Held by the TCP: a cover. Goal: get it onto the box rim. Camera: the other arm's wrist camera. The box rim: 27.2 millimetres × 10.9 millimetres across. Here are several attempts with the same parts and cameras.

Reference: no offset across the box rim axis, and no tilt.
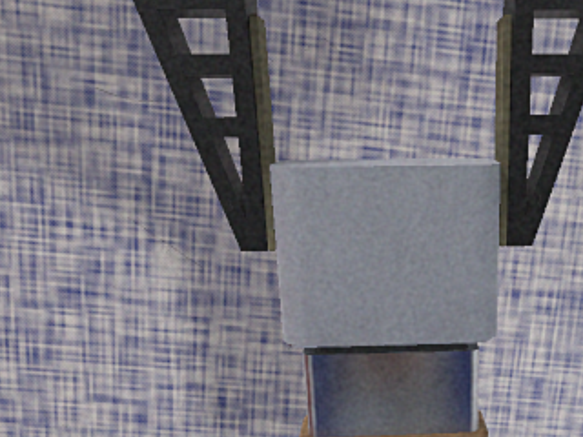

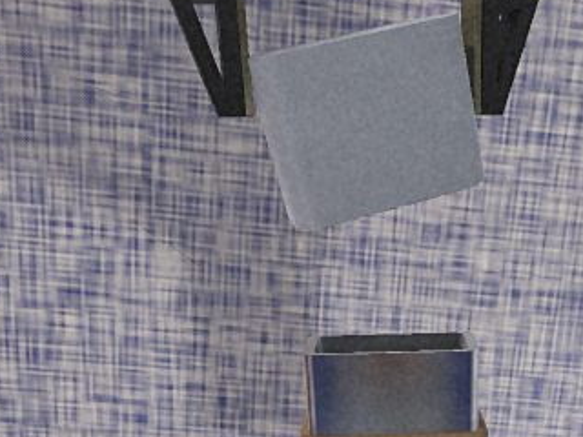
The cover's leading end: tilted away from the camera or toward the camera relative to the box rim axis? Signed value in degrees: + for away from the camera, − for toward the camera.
8
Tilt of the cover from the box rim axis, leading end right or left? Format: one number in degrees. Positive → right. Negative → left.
11
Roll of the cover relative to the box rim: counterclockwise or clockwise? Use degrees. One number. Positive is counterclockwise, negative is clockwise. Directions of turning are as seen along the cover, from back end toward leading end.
14
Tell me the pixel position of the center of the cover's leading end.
(386, 198)
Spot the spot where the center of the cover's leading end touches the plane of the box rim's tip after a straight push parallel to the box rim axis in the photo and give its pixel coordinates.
(389, 317)

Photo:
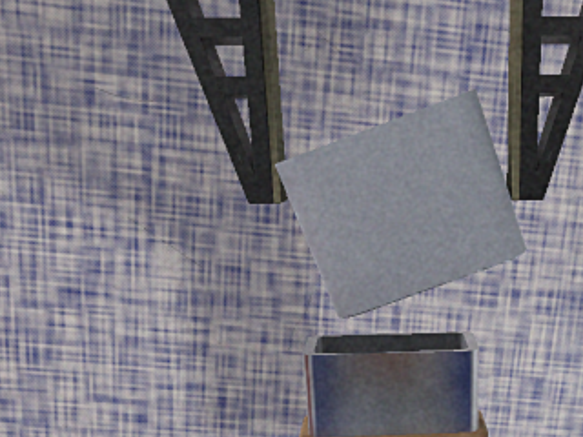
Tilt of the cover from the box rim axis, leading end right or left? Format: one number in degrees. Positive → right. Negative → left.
19
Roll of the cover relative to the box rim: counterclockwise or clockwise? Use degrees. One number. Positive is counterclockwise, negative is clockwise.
-2
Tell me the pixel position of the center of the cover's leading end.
(430, 278)
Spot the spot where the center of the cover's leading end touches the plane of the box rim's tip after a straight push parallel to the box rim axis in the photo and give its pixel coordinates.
(431, 325)
